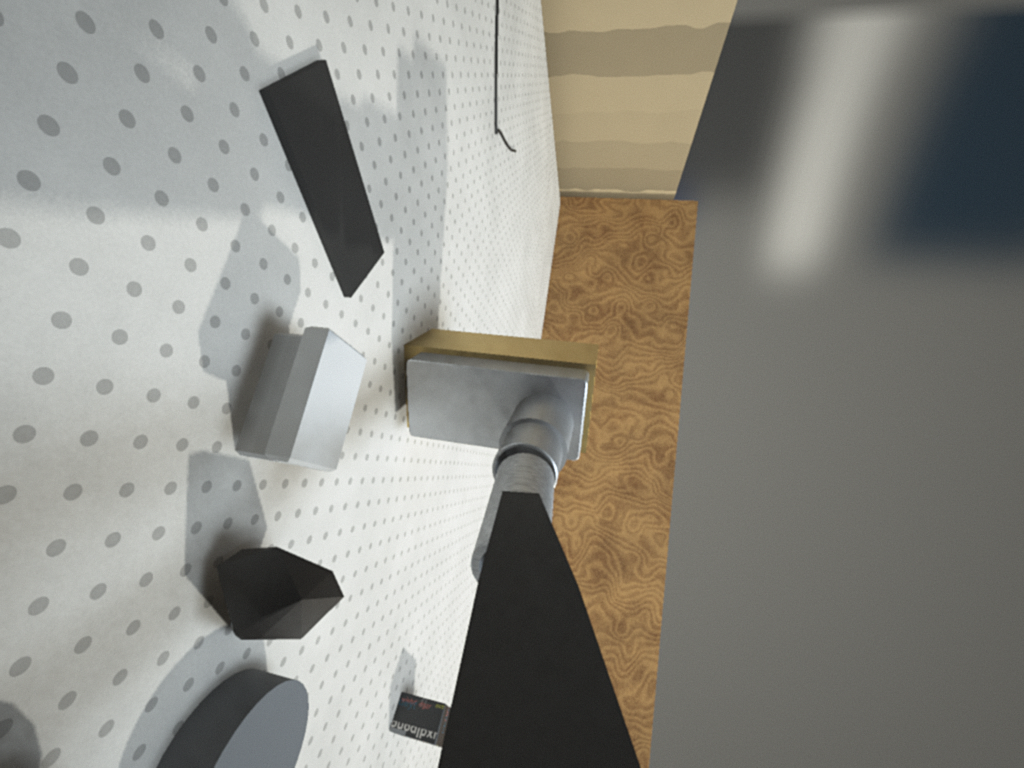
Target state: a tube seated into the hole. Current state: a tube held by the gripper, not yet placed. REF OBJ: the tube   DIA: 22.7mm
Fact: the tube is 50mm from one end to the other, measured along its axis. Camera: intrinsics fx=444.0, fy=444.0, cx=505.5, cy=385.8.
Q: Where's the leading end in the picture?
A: (525, 479)
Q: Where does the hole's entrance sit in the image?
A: (523, 473)
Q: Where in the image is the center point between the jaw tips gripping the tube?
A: (516, 531)
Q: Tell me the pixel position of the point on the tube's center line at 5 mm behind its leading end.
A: (524, 486)
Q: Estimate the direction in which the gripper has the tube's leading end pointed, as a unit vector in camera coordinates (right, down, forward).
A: [0.14, -0.33, 0.93]
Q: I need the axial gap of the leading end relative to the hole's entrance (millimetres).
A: 3.3
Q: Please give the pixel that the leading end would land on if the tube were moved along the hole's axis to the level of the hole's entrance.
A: (526, 474)
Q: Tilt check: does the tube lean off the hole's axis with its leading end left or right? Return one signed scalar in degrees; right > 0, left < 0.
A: -5
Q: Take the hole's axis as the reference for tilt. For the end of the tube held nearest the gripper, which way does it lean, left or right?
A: right
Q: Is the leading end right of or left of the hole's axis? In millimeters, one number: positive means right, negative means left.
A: 1.3
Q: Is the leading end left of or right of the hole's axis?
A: right
